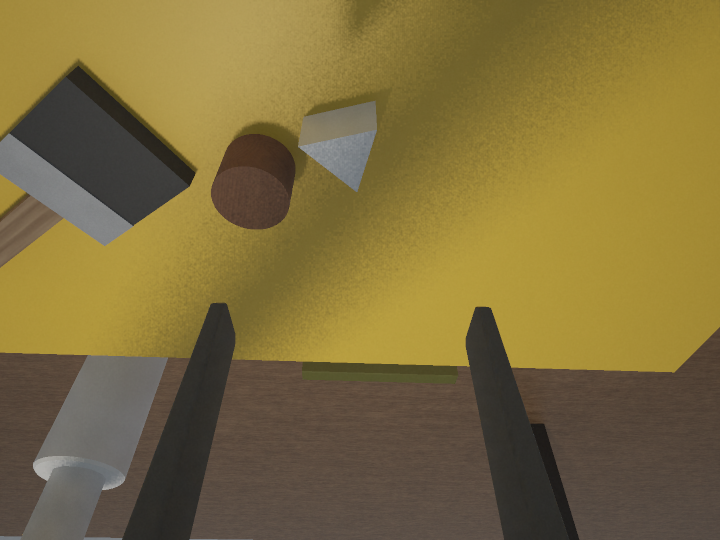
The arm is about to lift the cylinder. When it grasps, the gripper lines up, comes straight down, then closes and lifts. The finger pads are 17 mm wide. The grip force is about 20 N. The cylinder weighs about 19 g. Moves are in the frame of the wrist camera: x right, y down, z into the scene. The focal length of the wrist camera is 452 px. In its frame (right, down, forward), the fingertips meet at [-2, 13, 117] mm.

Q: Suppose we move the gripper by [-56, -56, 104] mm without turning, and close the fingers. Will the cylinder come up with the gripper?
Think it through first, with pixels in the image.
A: Open fingertips: [178, 181] and [305, 183]
Their height above the table: 17 mm
Way in: clear.
The fingers overlap it by 12 mm from their tips.
Width at the pads: 36 mm
Once gripped, the pads press on it head-on.
Weight: about 19 g
Center of mass: [255, 182], 2 mm horizontally from the middle of where it's gripped
The pads can hold that.
Answer: Yes.

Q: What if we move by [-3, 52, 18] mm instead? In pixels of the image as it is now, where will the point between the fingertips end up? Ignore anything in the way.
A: [341, 488]

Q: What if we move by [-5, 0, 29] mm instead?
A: [336, 311]
